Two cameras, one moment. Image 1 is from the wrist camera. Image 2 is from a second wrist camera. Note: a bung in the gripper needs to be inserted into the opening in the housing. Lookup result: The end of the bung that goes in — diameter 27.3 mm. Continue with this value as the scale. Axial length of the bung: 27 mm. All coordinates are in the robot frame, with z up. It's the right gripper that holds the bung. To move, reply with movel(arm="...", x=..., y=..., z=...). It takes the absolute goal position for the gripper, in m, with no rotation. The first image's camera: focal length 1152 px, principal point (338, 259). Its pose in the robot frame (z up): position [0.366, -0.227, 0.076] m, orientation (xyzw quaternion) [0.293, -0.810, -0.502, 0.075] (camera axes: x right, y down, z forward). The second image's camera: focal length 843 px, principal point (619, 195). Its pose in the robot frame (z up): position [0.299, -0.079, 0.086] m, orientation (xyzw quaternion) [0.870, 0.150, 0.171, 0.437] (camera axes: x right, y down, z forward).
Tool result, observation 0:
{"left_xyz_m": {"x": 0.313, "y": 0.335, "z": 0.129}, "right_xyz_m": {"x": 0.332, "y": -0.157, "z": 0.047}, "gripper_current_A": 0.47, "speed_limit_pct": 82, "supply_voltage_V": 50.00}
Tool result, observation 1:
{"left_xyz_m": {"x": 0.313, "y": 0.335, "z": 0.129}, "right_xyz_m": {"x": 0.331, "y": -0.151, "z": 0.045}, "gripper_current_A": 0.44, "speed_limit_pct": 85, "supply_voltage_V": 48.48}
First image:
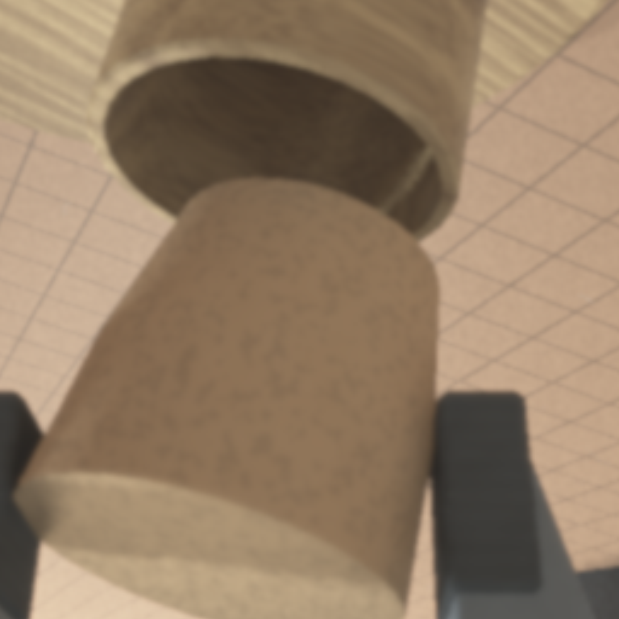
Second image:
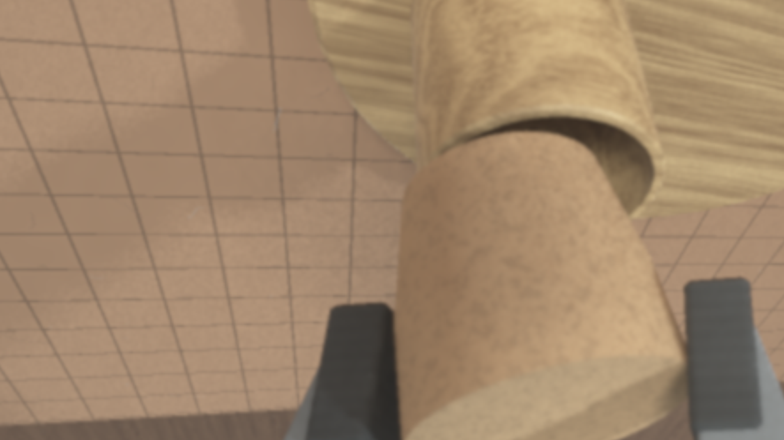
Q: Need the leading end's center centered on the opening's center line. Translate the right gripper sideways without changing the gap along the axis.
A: movel(arm="right", x=0.338, y=-0.155, z=0.045)
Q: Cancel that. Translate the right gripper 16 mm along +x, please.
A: movel(arm="right", x=0.347, y=-0.151, z=0.045)
